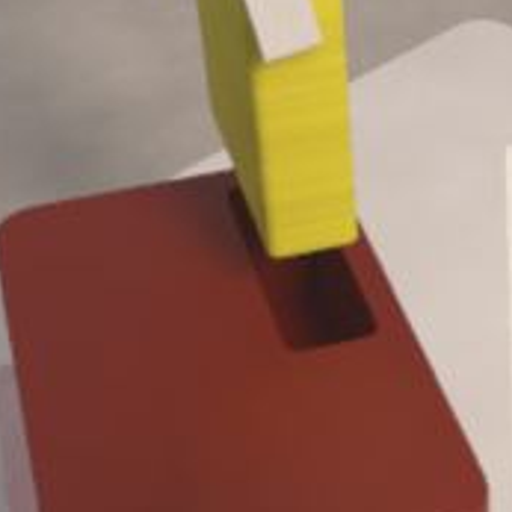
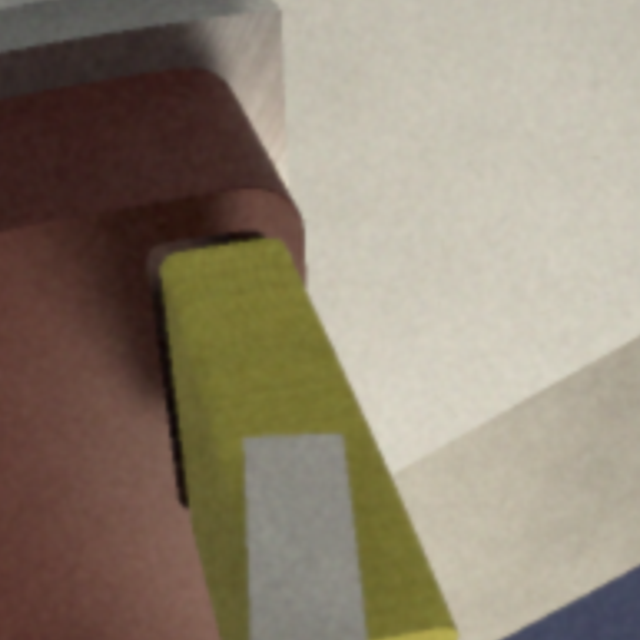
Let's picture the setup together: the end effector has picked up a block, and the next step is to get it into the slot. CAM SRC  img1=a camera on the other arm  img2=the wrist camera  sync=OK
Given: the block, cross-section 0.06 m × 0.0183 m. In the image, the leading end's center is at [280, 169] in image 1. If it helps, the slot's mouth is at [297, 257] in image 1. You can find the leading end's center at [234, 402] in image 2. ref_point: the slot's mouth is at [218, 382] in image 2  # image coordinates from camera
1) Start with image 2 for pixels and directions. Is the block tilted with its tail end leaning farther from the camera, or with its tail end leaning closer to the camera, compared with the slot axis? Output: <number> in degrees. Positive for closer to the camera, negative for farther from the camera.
0

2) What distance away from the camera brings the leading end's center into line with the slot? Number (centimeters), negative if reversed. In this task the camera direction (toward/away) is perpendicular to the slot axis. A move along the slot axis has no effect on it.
0.9

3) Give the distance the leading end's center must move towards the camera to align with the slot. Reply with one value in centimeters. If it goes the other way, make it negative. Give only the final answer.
-0.9
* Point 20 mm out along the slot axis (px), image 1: [290, 179]
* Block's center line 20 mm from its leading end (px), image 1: [271, 87]
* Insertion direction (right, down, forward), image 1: [0.02, 0.76, 0.65]
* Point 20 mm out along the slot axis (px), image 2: [242, 457]
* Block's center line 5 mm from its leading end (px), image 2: [241, 422]
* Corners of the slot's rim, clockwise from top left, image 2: [144, 246], [266, 227], [276, 493], [179, 512]
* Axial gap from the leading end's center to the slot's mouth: 1.7 cm
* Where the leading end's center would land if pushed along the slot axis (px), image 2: [213, 341]
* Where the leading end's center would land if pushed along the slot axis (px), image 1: [286, 233]
